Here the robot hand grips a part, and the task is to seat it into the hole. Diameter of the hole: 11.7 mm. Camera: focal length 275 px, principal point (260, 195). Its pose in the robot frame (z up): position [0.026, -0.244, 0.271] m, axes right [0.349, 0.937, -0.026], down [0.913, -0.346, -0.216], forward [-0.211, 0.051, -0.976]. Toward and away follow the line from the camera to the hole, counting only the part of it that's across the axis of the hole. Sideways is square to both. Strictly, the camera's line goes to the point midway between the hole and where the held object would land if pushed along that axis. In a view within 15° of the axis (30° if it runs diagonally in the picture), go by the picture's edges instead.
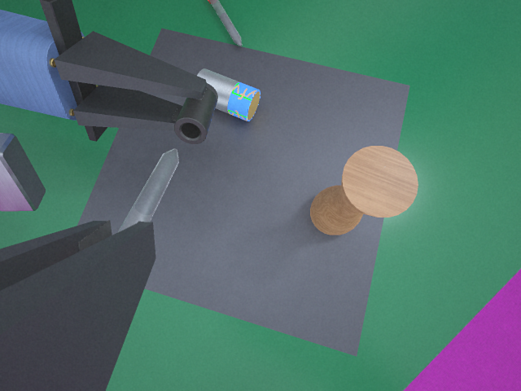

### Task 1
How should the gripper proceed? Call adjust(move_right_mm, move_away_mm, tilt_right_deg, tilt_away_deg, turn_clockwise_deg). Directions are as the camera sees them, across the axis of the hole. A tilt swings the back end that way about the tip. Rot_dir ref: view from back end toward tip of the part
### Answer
adjust(4.1, 1.6, 4, 5, 0)

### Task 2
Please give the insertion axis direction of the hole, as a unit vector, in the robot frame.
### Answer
[-0.81, 0.36, -0.46]

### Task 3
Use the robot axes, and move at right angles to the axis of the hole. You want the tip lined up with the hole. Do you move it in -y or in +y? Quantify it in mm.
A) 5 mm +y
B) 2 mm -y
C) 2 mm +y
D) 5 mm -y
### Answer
C

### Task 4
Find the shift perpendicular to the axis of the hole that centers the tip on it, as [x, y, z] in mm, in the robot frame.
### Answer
[2.6, 2.0, -3.0]

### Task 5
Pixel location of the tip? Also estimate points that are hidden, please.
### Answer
(175, 150)

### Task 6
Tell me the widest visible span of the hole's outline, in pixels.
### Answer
20 px

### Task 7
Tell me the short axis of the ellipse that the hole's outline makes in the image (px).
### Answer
14 px

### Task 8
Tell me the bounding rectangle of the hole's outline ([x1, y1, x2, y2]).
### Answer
[180, 124, 199, 139]

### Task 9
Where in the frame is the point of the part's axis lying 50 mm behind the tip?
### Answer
(140, 216)

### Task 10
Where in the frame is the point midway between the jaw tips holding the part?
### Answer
(126, 238)

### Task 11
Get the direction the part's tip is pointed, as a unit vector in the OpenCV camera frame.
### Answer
[0.09, -0.69, 0.72]

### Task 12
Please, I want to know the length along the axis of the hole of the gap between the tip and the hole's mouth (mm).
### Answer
21 mm

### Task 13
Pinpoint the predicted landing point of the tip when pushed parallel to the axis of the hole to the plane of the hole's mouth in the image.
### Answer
(184, 127)
